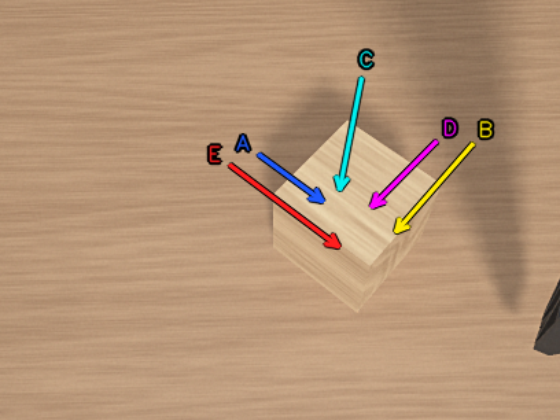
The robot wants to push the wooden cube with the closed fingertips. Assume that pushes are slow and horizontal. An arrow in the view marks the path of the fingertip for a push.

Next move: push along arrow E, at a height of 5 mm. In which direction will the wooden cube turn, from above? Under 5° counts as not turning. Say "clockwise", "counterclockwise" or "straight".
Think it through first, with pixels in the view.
The push goes from (230, 165) to (338, 246).
In the view, it goes mostly right.
The center of mass is at (352, 217). Projected to the push's height, it's at (348, 235).
The push's line passes below the center of mass.
Pushing right, below the center of mass, turns it counterclockwise.
Answer: counterclockwise
